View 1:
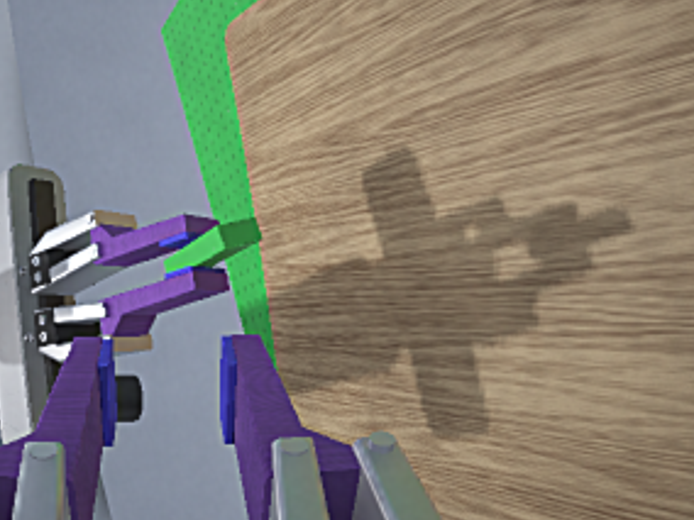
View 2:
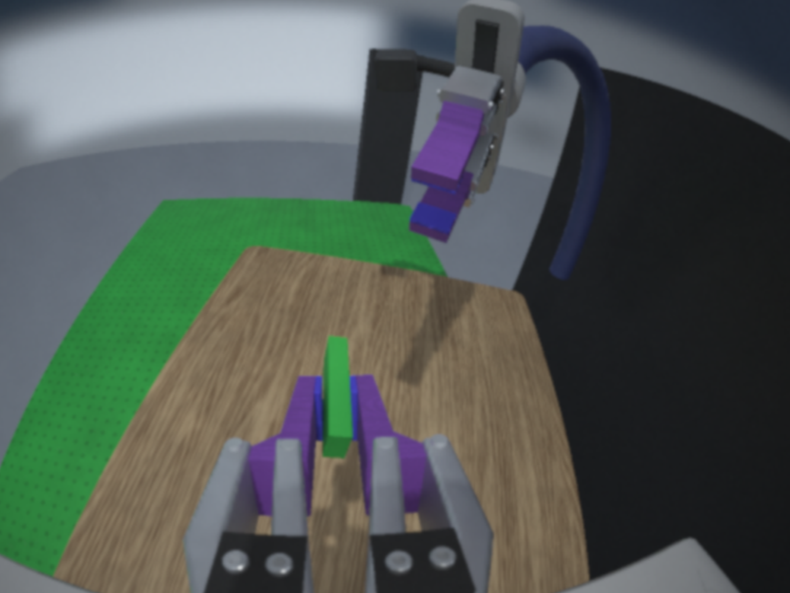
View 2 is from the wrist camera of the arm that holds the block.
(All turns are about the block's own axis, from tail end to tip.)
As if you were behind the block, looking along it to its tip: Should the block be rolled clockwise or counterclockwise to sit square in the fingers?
counterclockwise
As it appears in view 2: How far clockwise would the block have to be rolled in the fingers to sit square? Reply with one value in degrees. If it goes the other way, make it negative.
-10
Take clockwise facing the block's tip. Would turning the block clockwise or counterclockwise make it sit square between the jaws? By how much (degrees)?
10° clockwise
